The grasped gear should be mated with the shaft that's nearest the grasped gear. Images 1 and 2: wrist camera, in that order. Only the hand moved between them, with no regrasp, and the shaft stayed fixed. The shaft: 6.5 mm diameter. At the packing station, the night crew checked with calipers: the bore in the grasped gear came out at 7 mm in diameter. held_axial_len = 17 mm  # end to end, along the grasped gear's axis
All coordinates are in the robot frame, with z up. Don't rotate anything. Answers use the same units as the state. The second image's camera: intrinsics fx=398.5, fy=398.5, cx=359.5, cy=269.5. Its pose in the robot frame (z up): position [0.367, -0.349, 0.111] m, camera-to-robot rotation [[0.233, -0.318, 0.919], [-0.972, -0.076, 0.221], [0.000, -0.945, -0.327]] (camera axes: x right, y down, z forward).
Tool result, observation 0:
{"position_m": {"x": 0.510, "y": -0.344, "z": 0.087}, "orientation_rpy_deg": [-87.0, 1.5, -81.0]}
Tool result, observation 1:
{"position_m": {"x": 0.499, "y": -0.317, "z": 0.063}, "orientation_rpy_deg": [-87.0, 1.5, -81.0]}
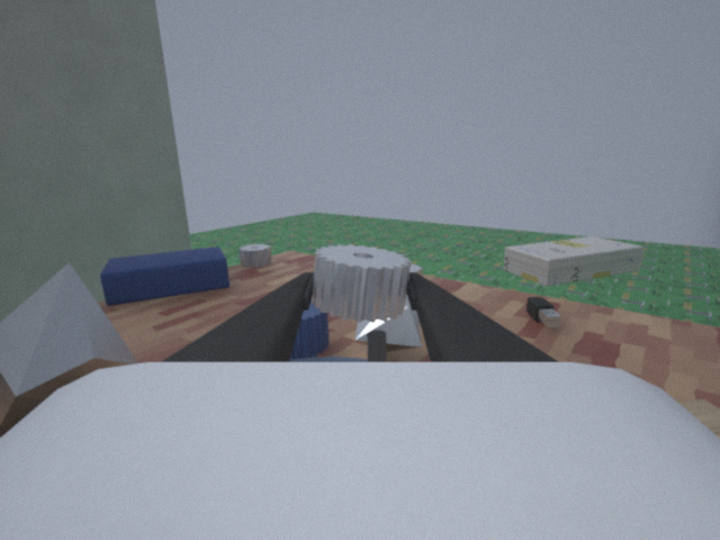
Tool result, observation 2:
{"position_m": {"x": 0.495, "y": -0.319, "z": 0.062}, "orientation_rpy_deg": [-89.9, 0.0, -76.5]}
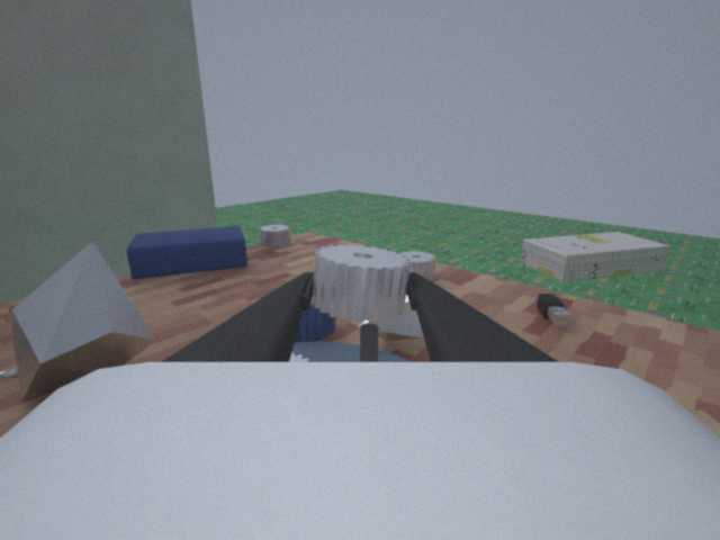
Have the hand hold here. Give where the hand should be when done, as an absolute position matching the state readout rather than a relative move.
{"x": 0.495, "y": -0.319, "z": 0.062}

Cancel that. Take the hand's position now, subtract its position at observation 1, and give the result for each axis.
{"x": -0.004, "y": -0.002, "z": -0.001}
